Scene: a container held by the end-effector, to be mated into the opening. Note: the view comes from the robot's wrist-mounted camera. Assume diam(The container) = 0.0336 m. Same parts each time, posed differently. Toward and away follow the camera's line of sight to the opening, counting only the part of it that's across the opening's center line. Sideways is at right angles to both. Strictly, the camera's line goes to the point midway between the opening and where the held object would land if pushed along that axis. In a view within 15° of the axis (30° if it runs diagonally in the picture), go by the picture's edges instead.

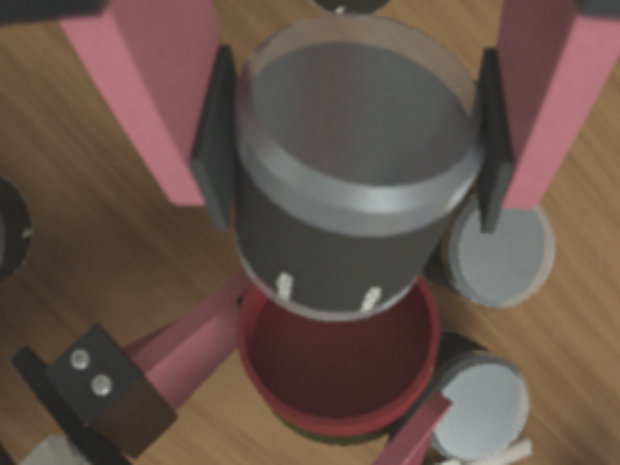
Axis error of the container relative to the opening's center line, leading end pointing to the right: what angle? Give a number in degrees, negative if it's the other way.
-11
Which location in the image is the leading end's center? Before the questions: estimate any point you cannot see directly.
[330, 235]
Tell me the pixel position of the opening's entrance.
[337, 326]
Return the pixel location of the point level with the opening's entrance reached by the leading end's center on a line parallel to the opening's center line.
[338, 298]

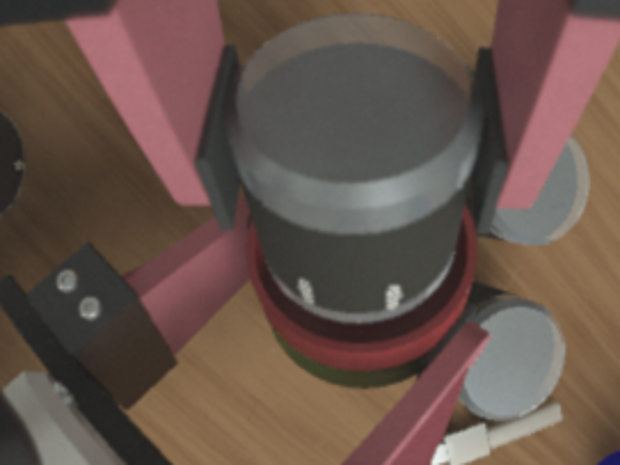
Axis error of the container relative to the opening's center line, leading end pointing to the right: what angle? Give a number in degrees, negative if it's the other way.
0
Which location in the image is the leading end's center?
[359, 238]
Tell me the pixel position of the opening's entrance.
[361, 241]
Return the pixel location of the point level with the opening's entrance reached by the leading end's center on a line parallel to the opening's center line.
[360, 253]

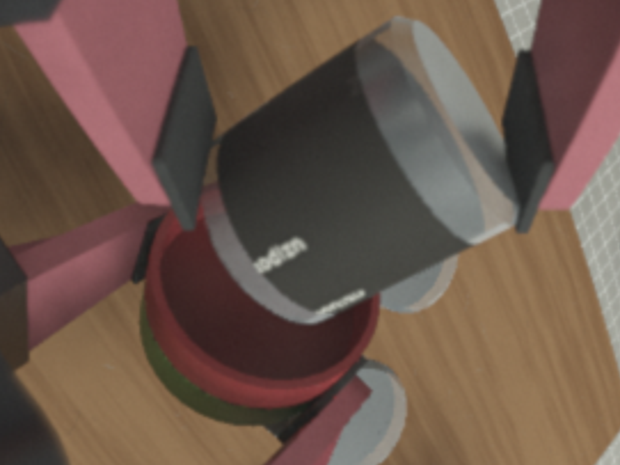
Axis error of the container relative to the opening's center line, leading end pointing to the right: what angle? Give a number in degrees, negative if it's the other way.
-27
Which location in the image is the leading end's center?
[266, 230]
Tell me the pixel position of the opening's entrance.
[270, 274]
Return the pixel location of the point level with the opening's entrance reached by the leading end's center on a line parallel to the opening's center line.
[247, 269]

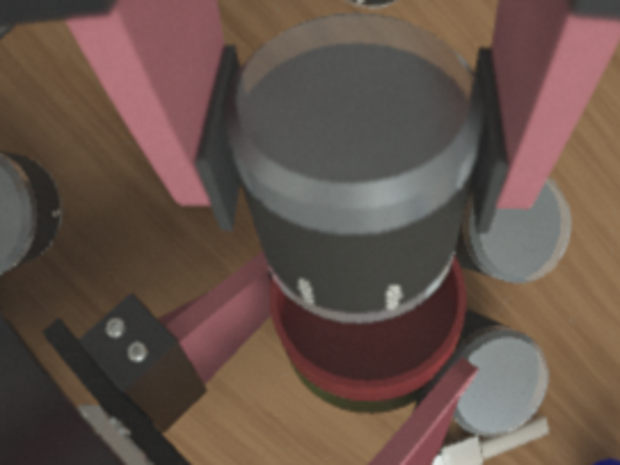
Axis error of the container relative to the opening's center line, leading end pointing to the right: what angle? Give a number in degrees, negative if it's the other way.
-1
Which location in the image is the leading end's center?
[359, 238]
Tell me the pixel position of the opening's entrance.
[367, 292]
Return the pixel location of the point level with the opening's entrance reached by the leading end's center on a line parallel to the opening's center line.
[363, 303]

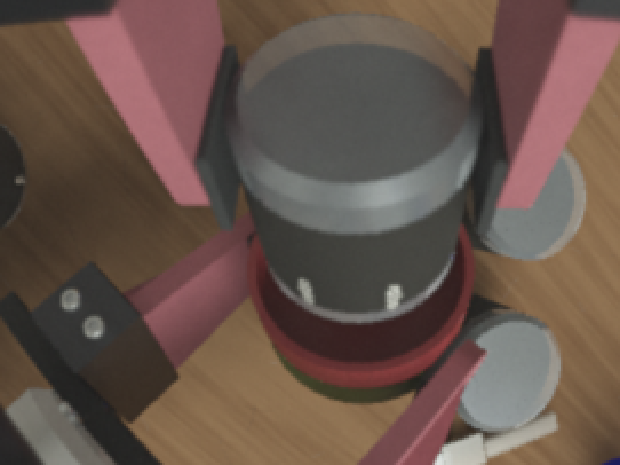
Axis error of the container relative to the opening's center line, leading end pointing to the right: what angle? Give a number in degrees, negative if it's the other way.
0
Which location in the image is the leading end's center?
[359, 238]
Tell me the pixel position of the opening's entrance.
[360, 262]
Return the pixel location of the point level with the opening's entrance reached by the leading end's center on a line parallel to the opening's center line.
[360, 262]

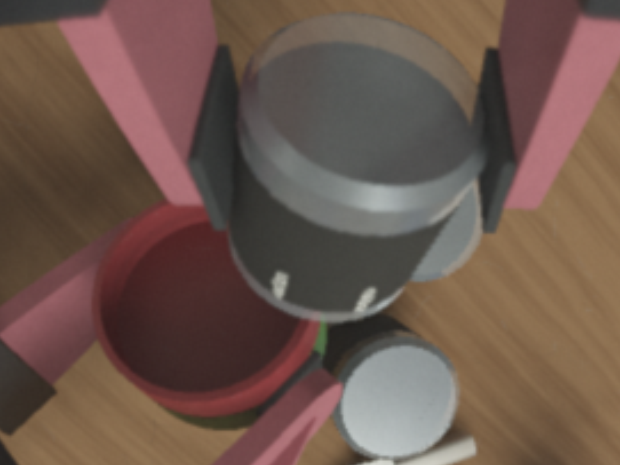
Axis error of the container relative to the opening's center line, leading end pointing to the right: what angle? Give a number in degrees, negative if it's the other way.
-13
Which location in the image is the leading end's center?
[322, 236]
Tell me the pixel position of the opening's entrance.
[199, 286]
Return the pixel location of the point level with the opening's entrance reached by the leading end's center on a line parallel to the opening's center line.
[325, 252]

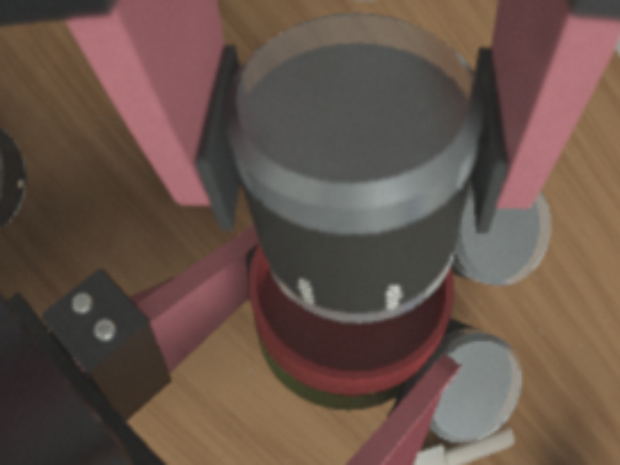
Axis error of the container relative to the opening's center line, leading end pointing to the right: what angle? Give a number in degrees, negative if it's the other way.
5
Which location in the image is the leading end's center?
[359, 238]
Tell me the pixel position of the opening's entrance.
[352, 280]
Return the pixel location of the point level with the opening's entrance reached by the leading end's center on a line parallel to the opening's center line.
[351, 292]

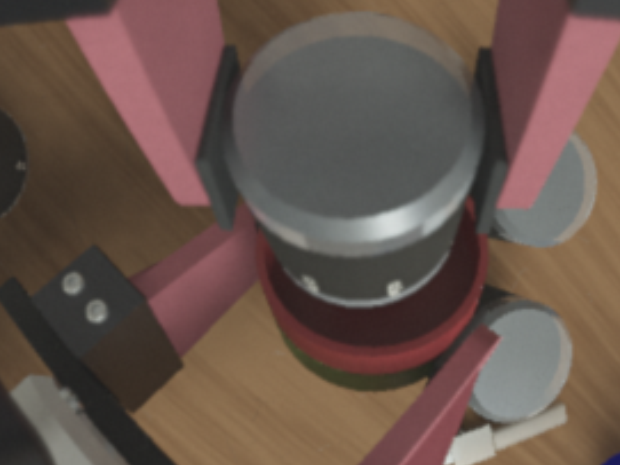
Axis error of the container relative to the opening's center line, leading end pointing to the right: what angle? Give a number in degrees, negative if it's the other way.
1
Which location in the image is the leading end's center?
[361, 216]
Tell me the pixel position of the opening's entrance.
[372, 244]
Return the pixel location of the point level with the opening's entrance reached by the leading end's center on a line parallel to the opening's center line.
[362, 232]
